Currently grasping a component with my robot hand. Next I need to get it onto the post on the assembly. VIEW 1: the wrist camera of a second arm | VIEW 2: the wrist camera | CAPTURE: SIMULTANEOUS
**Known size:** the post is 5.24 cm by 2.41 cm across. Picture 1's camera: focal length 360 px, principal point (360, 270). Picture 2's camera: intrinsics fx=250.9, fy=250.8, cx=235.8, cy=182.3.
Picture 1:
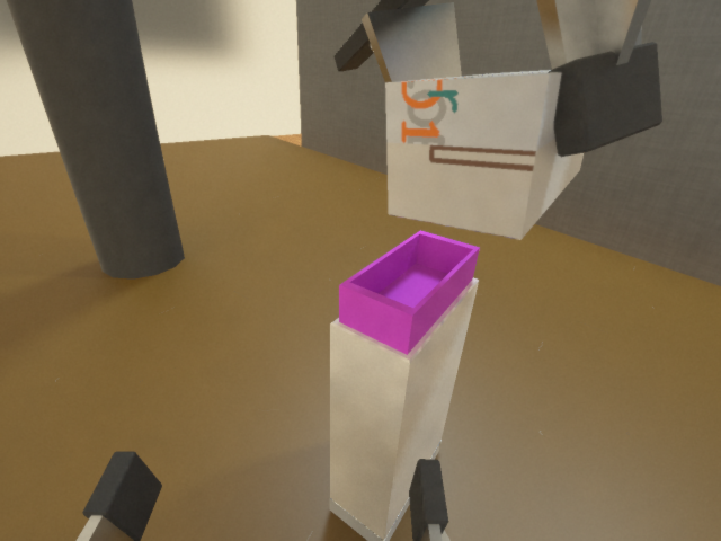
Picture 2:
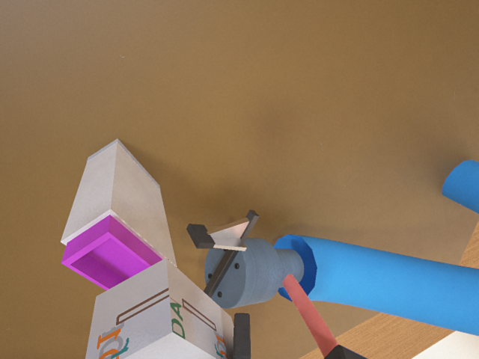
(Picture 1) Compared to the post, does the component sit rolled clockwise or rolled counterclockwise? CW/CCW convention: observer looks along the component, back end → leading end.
clockwise
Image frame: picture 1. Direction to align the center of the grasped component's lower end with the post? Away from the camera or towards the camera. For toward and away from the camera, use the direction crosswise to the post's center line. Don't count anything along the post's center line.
away
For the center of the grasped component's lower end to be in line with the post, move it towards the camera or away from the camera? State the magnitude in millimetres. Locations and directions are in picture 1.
away, 10.8 mm
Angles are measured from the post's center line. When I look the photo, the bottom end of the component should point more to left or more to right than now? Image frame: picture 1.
left
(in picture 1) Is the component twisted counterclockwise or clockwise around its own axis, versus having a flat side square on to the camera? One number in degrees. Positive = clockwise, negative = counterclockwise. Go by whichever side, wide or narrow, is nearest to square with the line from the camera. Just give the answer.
17
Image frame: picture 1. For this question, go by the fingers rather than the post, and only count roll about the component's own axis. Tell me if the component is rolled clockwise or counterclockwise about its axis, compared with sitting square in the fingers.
counterclockwise
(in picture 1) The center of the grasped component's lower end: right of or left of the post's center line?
right
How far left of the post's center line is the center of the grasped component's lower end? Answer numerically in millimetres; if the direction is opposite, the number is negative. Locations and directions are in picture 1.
-17.9
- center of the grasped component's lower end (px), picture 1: (496, 190)
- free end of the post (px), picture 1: (417, 264)
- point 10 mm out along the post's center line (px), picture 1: (421, 236)
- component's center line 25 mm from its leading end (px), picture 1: (510, 77)
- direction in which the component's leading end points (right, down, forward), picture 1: [0.06, 0.88, 0.47]
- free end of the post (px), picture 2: (125, 275)
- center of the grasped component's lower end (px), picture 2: (174, 307)
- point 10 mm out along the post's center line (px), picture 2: (125, 292)
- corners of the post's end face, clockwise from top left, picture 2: (61, 263), (108, 231), (176, 285), (139, 310)
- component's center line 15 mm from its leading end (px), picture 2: (178, 345)
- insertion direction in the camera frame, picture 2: [-0.35, -0.46, 0.81]
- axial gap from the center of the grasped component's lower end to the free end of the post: 30.0 mm
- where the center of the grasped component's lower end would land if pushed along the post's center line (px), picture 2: (165, 257)
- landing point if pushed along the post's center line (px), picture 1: (473, 291)
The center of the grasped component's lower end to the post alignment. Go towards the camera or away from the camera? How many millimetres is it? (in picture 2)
away, 7.7 mm
